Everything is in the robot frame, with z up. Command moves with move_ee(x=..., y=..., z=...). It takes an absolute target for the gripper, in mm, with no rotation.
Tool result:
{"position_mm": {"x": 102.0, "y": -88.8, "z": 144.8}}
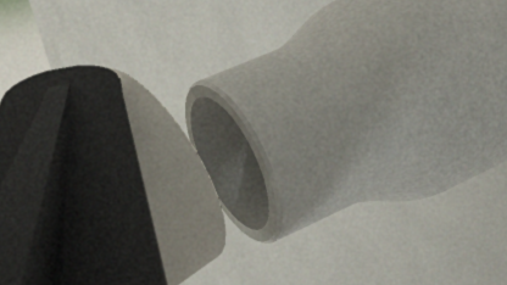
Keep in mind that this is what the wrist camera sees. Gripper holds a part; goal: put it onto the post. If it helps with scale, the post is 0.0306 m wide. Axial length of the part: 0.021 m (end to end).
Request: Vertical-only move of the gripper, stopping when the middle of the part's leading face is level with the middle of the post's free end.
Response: move_ee(x=102.0, y=-88.8, z=132.5)

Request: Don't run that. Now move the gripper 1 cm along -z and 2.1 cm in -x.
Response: move_ee(x=81.0, y=-88.8, z=134.8)
